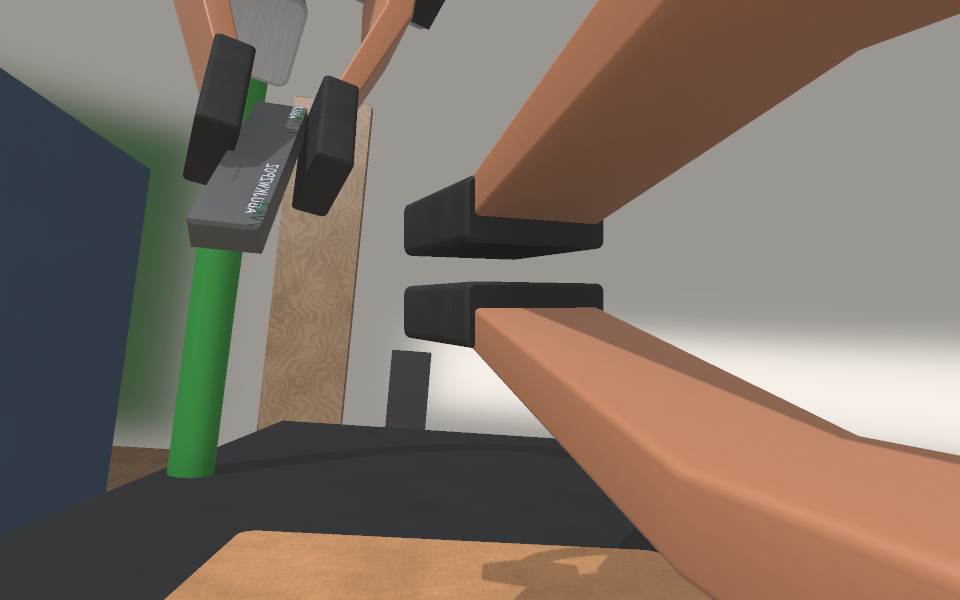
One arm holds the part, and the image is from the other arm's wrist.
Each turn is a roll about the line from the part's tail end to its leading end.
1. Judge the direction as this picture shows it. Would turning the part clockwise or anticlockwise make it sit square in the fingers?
Clockwise
